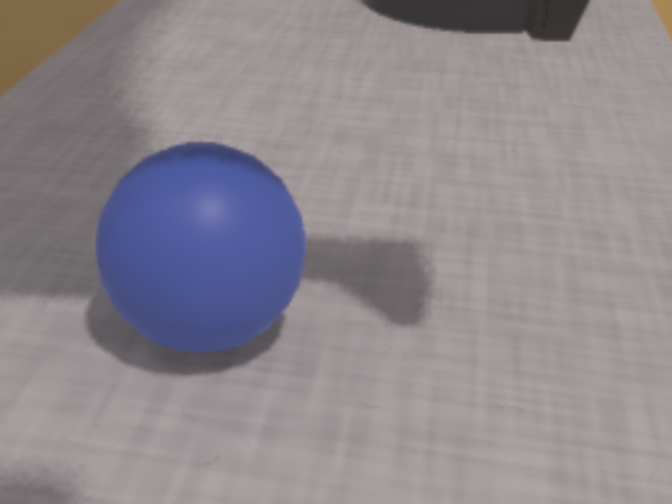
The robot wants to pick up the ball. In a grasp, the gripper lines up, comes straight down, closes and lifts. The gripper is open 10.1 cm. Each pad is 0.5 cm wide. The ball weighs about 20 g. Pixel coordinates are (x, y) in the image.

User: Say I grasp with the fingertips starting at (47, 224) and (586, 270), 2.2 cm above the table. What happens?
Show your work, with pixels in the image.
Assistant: Way in: clear.
The fingers overlap it by 1.8 cm from their tips.
Width at the pads: 3.8 cm
Once gripped, the pads press on it about 10° from head-on.
Weight: about 20 g
Center of mass: (201, 247), 0.0 cm horizontally from the middle of where it's gripped
The pads can hold that.
Answer: It's held firmly, and lifts cleanly.
